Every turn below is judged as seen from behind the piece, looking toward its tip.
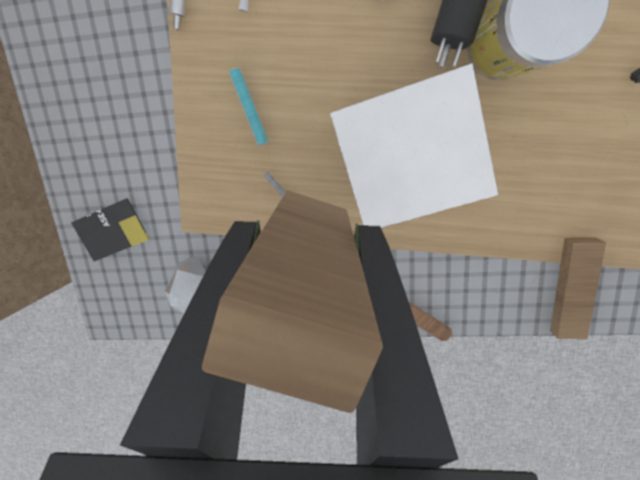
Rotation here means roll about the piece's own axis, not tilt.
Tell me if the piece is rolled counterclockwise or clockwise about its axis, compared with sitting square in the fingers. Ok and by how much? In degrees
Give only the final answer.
clockwise, 17°
